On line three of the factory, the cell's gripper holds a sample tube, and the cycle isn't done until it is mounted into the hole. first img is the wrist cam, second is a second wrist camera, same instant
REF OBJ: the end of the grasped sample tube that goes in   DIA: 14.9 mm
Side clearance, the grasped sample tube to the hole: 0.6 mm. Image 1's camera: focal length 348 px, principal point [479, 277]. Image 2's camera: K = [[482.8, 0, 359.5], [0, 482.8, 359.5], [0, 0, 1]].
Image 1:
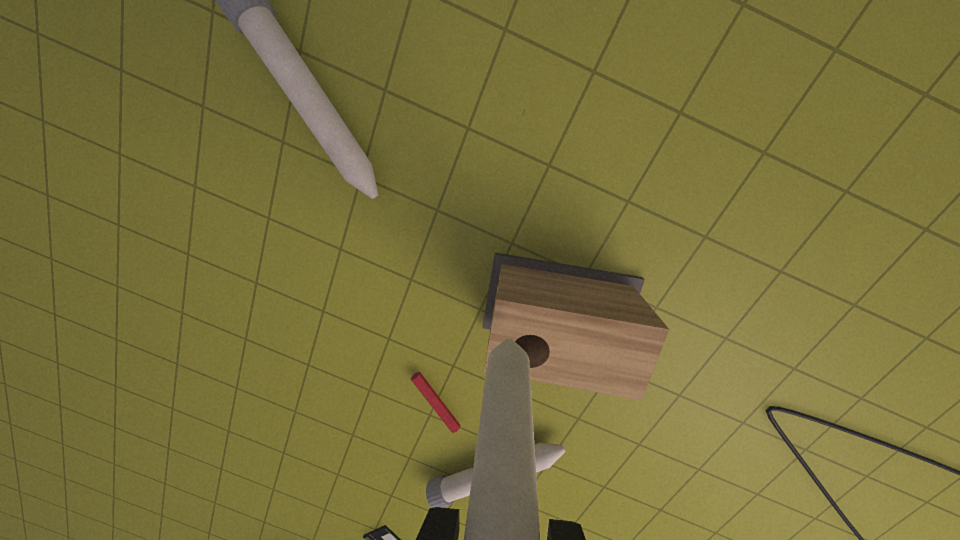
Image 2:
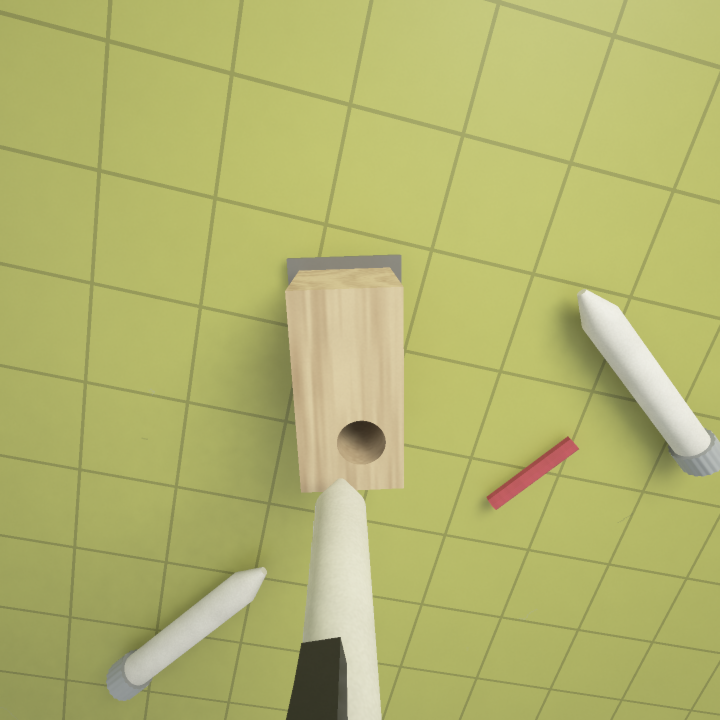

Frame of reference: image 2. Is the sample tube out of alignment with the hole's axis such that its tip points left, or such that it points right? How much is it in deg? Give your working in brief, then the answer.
Tip at [340, 483]
50 mm back along its center line: [339, 606]
If it were straight, that would be at [338, 607]
The difference has a component of 0.7 px right
At about 4.5 px/mm, that's 0.7 / 4.5 = 0.2 mm
Its rear end leans asin(0.2 / 50) = 0° that way
=> 0°
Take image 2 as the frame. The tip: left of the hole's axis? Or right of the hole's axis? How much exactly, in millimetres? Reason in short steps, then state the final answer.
Tip at [340, 483], hole at [361, 443]
Gap along the axis ≈ 7.7 mm
Pushed straight in, it lands at [340, 470]
Its miss has a component of 21.1 px left
Scale that way ≈ 3.0 px/mm
Offset = 21.1 / 3.0 = 7.0 mm
=> Left, 7.0 mm
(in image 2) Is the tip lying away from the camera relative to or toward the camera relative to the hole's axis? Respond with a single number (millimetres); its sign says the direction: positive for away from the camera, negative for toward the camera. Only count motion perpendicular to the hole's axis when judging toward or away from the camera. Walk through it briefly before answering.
Image 2: tip at [340, 483], hole at [361, 443]
Image 1: tip at [509, 342], hole at [530, 351]
Let g be the gap along the axis, d the offset away from image 2's camera, and s the offset to the right in image 2
s ≈ -7.0 mm
In image 2 it looks 12.3 mm out along the axis: 0.47 g + 0.88 d + 0.04 s = 12.3
In image 1 it looks -3.8 mm out along the axis: 0.53 g - 0.22 d + 0.82 s = -3.8
Solving: g = 7.9 mm, d = 10.1 mm
=> +10.1
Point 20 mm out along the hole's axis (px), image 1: [532, 381]
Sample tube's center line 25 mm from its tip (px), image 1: [507, 382]
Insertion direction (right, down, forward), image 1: [0.10, -0.35, 0.93]
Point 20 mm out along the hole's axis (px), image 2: [363, 475]
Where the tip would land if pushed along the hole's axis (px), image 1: [509, 332]
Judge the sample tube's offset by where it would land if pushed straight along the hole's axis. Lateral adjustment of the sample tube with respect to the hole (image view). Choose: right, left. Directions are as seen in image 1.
Right
